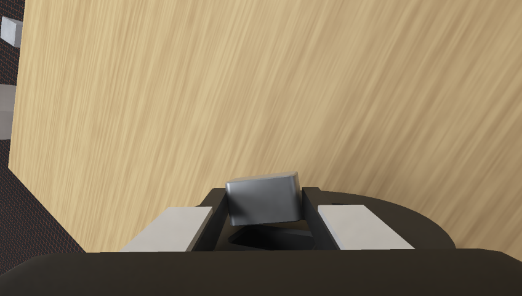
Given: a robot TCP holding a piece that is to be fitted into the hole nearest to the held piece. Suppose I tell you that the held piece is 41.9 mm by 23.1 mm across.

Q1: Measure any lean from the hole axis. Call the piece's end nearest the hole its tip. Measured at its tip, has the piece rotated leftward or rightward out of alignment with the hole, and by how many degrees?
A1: Rightward, 5°

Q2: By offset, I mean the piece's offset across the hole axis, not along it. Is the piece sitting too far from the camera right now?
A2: Yes

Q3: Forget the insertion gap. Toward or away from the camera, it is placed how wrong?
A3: Too far away from the camera

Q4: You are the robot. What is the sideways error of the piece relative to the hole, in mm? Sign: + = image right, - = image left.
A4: -3 mm

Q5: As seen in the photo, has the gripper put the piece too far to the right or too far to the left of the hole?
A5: It has put it too far to the left.

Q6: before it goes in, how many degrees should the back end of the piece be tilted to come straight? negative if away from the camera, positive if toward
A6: +5°
